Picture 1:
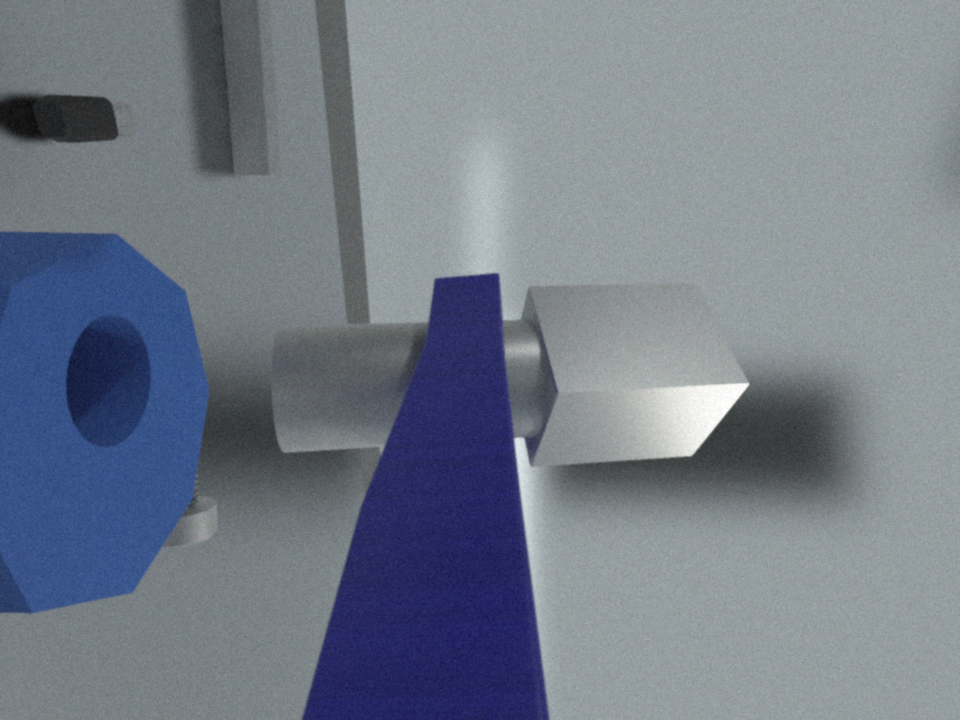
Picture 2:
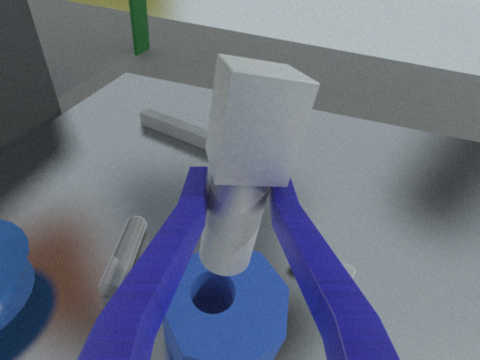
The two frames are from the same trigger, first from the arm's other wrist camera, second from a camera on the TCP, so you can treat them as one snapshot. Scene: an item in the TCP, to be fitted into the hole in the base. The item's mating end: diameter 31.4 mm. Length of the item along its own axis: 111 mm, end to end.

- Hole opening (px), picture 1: [113, 380]
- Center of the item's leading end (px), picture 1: [284, 388]
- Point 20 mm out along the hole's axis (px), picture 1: [197, 382]
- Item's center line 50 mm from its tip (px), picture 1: [481, 380]
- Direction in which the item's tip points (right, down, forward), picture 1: [-0.99, 0.04, -0.16]
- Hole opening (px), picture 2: [213, 291]
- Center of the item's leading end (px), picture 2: [224, 255]
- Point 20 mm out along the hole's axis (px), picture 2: [215, 275]
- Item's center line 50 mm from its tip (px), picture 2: [238, 188]
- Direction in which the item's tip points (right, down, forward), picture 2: [-0.17, 0.84, 0.51]
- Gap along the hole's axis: 3.92 cm
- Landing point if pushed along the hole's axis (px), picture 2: [219, 287]
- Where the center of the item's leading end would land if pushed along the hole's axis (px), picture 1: [125, 386]
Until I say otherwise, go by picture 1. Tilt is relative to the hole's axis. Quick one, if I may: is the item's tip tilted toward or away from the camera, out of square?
Toward
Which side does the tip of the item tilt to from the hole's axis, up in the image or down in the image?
Down
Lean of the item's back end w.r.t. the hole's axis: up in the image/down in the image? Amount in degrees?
Up, 4°
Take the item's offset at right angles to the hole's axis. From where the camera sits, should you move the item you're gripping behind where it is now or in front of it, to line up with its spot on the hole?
In front
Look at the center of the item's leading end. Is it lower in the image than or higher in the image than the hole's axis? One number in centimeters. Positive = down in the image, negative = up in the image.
0.13
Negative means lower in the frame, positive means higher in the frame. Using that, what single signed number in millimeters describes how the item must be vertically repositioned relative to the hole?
+1.3 mm
